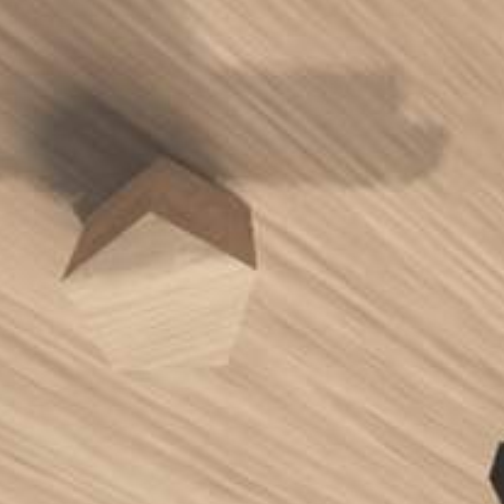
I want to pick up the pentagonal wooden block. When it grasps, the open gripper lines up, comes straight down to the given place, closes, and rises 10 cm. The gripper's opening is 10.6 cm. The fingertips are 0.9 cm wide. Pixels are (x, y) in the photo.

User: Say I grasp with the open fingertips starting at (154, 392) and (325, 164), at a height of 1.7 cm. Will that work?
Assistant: No
